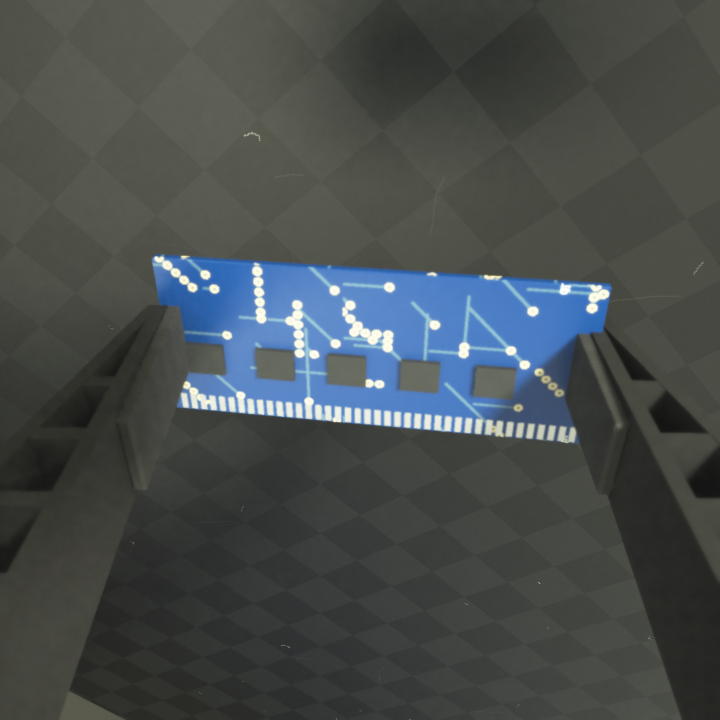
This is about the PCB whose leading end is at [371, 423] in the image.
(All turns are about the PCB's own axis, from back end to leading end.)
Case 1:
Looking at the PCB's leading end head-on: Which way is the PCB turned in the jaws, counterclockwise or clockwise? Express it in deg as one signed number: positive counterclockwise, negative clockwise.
7
